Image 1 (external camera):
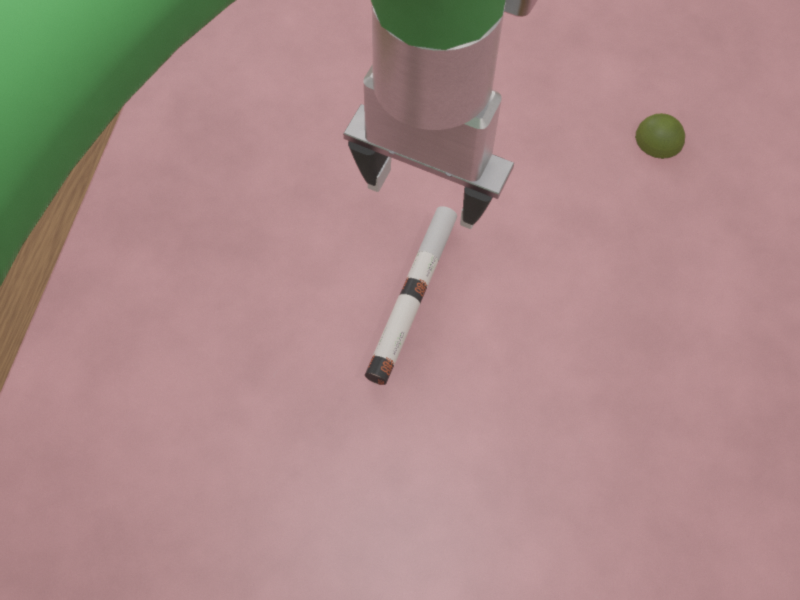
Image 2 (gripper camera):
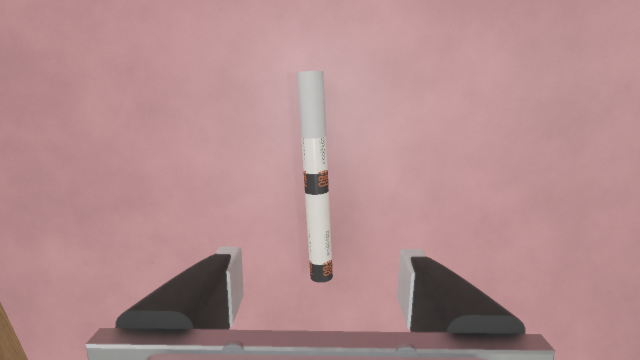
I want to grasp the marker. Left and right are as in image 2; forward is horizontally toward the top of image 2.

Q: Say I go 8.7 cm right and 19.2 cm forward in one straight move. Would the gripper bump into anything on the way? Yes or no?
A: No
